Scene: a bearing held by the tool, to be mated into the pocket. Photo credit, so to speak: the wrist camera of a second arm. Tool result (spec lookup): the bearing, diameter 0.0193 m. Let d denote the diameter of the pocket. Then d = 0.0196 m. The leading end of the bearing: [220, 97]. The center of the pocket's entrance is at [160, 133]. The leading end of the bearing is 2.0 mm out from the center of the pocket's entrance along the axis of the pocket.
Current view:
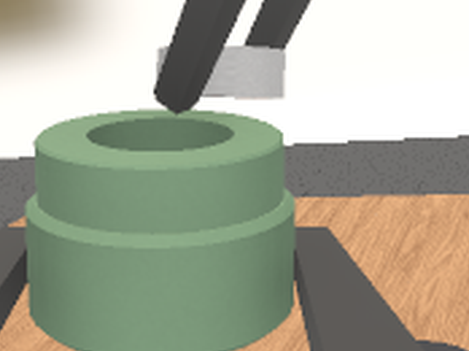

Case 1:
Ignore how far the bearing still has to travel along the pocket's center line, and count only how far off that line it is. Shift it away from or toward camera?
Toward
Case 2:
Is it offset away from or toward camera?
Away
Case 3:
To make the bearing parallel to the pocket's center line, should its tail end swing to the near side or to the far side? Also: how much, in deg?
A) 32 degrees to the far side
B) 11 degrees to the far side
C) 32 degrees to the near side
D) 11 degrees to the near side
D
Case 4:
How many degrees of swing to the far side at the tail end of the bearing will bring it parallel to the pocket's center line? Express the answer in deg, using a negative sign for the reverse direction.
-11
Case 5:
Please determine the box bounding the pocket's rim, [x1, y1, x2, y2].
[86, 118, 233, 151]
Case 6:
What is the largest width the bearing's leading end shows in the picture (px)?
128 px
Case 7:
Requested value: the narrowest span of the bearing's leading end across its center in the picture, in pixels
1 px
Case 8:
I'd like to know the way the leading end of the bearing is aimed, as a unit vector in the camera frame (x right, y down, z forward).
[-0.02, 1.00, -0.03]
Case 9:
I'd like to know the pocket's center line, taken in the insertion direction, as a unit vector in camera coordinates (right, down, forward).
[0.00, 0.99, 0.17]
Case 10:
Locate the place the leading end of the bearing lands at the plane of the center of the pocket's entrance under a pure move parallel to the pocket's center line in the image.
[220, 110]
